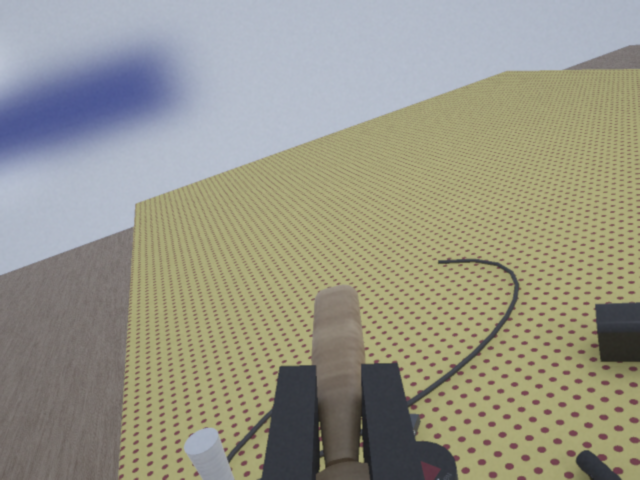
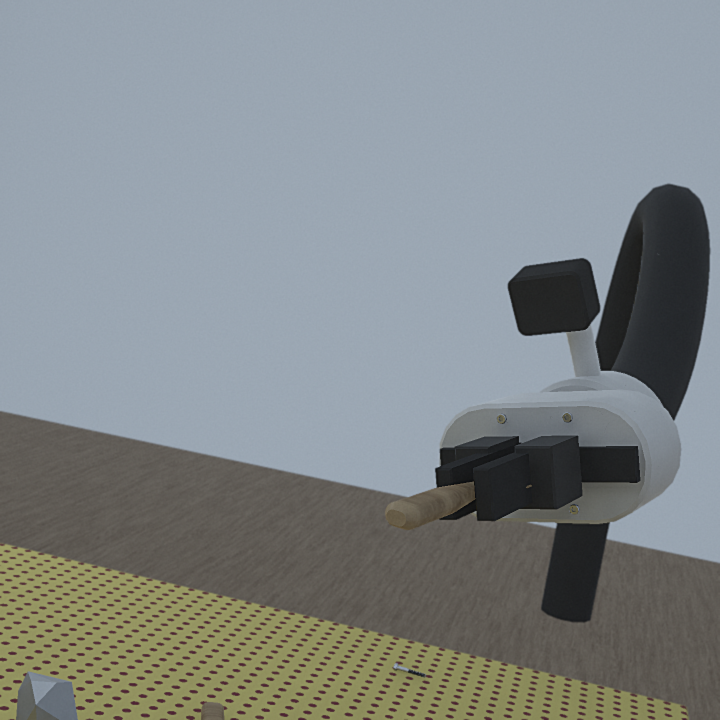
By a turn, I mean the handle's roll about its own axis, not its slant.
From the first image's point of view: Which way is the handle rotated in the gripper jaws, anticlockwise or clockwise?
Anticlockwise

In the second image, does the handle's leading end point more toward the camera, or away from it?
Toward
